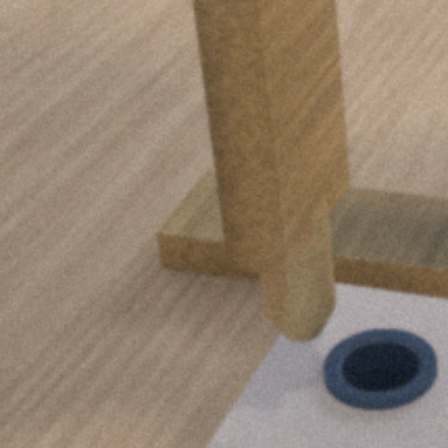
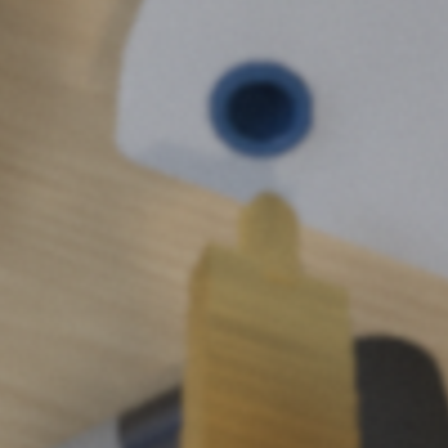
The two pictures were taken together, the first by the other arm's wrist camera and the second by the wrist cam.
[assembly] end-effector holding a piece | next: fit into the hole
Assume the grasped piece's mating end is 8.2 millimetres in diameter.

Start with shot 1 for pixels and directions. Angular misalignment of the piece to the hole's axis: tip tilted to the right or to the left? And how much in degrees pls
0°
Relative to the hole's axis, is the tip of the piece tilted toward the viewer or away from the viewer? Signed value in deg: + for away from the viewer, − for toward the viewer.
1
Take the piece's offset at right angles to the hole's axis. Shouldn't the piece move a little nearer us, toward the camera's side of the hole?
No
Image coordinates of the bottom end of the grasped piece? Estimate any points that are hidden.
(303, 329)
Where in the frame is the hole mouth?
(380, 363)
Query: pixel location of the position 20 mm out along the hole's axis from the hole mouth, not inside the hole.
(369, 222)
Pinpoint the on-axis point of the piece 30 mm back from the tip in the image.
(279, 101)
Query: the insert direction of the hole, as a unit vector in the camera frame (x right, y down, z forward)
[0.02, 0.88, 0.48]
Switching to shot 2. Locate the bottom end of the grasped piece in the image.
(268, 204)
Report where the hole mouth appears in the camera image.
(261, 114)
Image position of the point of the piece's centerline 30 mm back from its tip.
(270, 374)
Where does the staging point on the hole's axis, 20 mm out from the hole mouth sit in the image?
(260, 220)
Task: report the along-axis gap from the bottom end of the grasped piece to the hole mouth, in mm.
6.8 mm
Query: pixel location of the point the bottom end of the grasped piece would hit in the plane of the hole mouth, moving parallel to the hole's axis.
(268, 170)
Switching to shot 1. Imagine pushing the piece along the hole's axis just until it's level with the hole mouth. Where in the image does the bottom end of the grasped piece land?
(308, 376)
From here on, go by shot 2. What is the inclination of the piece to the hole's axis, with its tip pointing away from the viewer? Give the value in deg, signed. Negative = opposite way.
0
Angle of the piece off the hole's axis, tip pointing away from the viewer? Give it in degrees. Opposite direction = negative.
0
